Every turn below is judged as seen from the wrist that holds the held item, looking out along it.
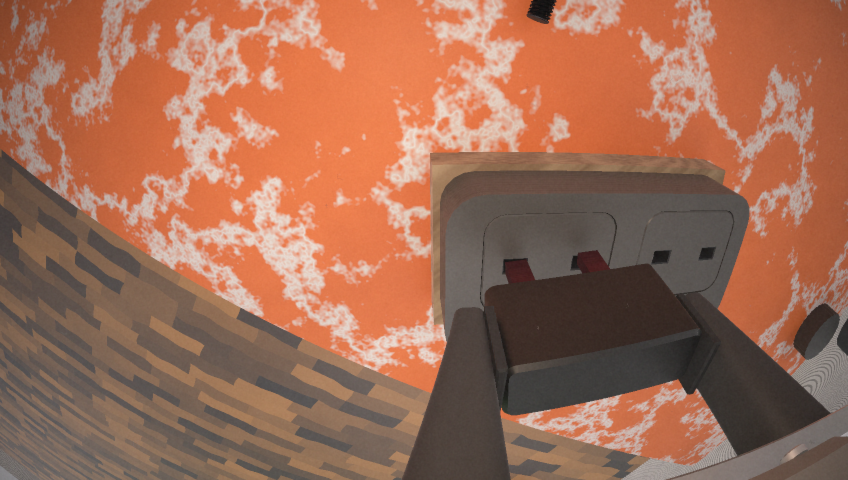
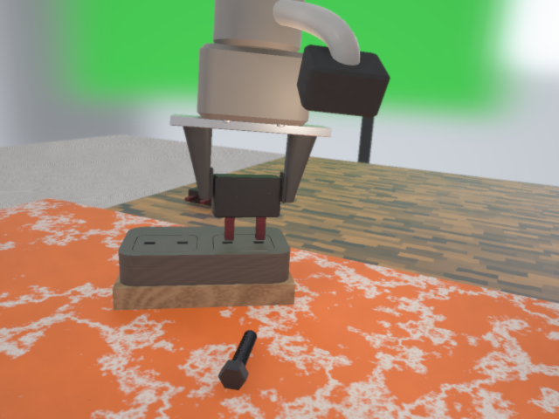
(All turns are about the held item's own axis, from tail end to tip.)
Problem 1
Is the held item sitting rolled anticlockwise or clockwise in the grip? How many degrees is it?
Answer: Anticlockwise, 6 degrees

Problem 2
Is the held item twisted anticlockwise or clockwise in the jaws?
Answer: Anticlockwise
